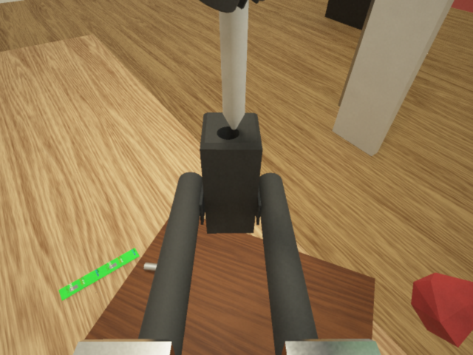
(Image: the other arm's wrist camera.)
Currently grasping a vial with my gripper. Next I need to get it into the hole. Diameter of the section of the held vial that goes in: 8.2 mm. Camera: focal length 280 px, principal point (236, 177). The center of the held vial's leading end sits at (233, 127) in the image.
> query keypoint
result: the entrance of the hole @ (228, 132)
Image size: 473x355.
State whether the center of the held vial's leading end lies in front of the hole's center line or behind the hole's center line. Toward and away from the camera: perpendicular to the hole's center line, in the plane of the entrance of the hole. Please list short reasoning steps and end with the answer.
Tip at (233, 127), hole at (228, 132)
Gap along the axis ≈ 0.4 mm
Pushed straight in, it lands at (233, 128)
Its miss has a component of 4.1 px away from the viewer
Scale that way ≈ 1.46 px/mm
Offset = 4.1 / 1.46 = 2.8 mm
Answer: Behind
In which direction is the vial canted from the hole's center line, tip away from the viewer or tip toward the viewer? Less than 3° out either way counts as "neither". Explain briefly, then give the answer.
If it were straight, the vial would be seen about 56° from end-on
It's seen about 50° from end-on
Its rear end leans 56 - 50 = 6° toward the viewer, so its tip points away from the viewer
Answer: Away
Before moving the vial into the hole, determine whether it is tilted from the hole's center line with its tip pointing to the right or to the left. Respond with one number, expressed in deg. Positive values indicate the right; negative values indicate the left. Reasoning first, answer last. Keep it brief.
Tip at (233, 127)
30 mm back along its center line: (233, 53)
If it were straight, that would be at (235, 48)
The difference has a component of 1.6 px to the left
At about 3.16 px/mm, that's 1.6 / 3.16 = 0.5 mm
Its rear end leans asin(0.5 / 30) = 1° that way, so its tip points to the right
Answer: 1
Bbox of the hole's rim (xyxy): [216, 126, 239, 139]
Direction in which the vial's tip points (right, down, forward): [-0.01, 0.64, 0.77]
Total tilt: 6°
